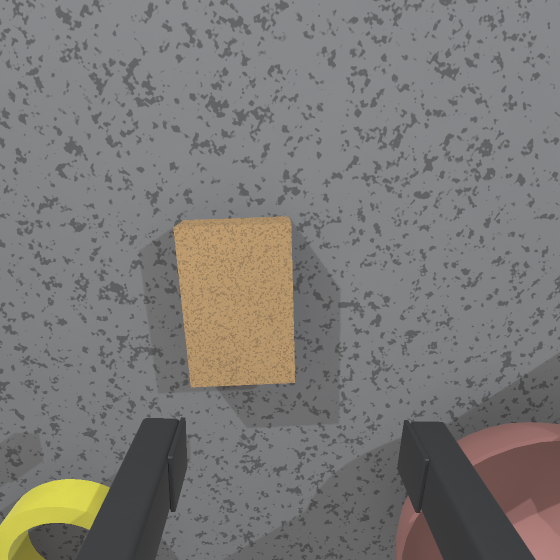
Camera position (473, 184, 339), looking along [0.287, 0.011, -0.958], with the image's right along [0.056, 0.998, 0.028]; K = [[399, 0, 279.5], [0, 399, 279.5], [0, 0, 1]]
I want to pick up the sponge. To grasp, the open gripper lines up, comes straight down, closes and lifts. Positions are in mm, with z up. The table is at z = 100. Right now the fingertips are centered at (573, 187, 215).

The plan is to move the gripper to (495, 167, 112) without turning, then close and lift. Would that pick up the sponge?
No

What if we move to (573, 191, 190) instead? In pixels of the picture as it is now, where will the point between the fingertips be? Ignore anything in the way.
(300, 403)

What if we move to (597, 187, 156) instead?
(289, 404)
